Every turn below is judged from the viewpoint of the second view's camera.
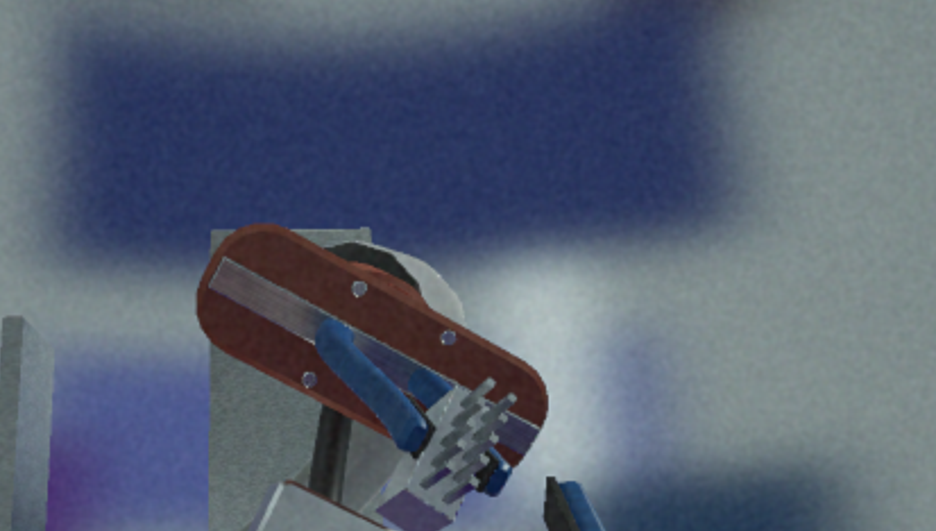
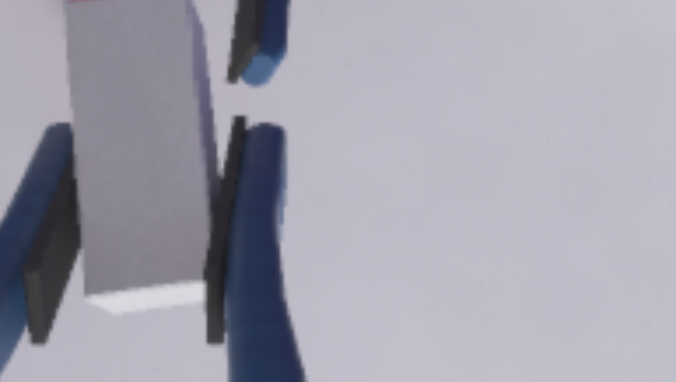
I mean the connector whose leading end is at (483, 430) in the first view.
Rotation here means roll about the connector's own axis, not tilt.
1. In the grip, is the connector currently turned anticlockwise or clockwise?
Anticlockwise

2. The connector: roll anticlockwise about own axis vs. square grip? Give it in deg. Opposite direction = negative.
8

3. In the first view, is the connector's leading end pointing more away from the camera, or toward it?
Toward
